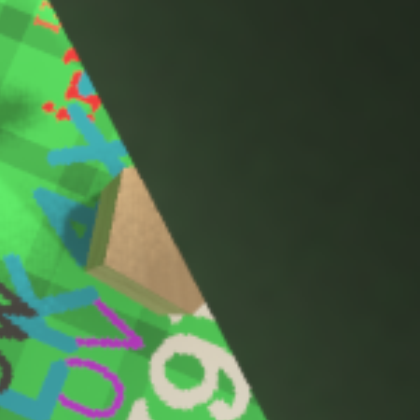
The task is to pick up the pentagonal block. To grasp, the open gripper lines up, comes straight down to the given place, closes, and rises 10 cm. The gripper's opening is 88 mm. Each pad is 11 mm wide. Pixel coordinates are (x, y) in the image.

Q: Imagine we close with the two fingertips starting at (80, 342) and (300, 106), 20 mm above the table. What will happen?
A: It's held firmly, and lifts cleanly.
